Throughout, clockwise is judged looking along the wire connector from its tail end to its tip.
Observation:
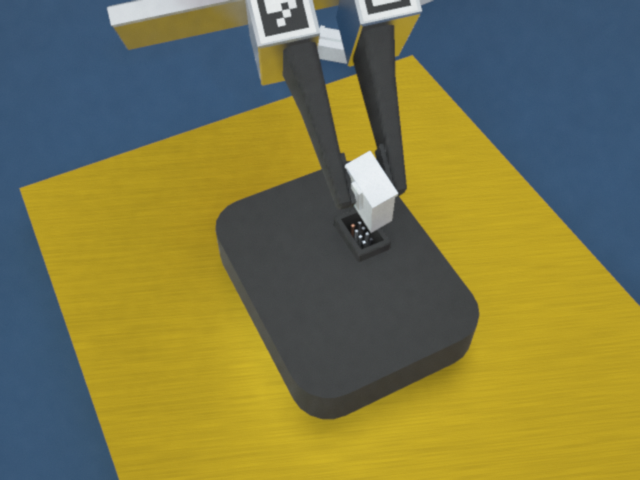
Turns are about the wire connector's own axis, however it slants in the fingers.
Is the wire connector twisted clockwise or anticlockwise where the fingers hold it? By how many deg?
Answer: 16° anticlockwise
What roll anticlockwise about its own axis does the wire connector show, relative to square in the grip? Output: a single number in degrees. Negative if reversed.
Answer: +16
